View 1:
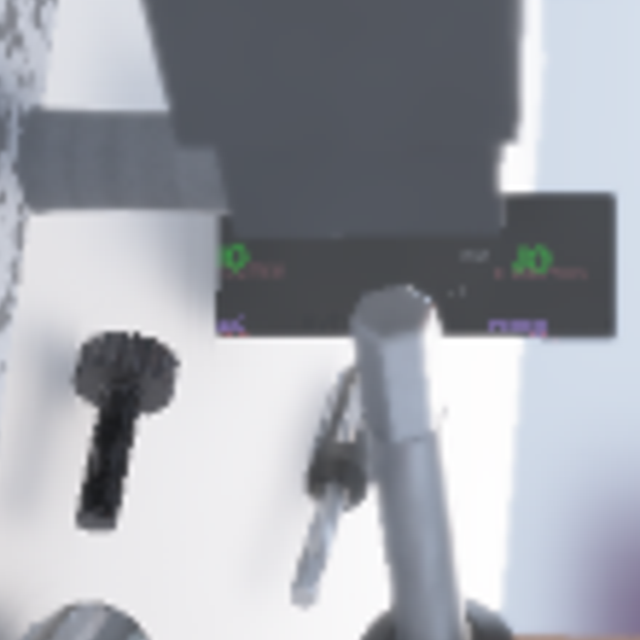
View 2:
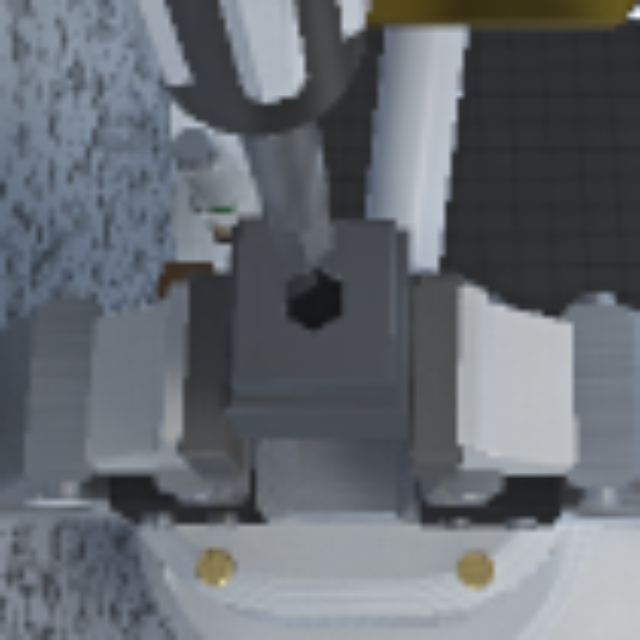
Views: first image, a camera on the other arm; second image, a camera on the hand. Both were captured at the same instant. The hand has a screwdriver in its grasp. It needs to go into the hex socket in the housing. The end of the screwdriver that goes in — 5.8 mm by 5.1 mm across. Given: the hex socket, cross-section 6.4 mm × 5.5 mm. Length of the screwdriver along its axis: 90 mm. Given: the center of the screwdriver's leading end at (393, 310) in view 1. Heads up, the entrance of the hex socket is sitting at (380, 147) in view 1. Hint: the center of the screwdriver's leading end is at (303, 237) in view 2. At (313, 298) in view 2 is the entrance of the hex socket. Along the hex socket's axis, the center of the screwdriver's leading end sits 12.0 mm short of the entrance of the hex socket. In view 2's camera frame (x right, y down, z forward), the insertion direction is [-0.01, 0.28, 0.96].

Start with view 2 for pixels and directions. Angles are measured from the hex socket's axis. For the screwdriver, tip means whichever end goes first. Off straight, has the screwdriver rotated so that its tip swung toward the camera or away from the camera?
Toward the camera
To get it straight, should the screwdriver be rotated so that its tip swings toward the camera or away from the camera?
Away from the camera
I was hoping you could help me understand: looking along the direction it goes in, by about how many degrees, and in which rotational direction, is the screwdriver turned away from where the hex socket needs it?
11° counterclockwise
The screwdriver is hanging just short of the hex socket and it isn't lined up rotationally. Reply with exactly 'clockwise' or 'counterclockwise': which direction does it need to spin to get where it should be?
clockwise
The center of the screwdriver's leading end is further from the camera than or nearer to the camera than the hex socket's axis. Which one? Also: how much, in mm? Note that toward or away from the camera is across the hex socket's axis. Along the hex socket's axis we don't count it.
Further, 2.5 mm
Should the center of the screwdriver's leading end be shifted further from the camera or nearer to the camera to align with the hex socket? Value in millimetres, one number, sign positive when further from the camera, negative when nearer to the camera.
-2.5
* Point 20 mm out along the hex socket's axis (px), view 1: (409, 360)
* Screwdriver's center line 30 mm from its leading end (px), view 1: (425, 579)
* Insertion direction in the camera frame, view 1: [-0.02, -0.71, -0.71]
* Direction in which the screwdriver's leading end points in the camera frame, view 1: [-0.01, -0.73, -0.68]
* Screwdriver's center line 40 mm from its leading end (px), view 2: (259, 49)
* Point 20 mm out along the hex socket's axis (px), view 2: (298, 240)
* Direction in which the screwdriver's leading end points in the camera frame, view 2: [0.00, 0.31, 0.95]
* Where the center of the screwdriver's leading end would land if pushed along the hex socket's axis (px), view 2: (312, 272)
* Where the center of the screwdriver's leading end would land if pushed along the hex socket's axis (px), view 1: (374, 176)
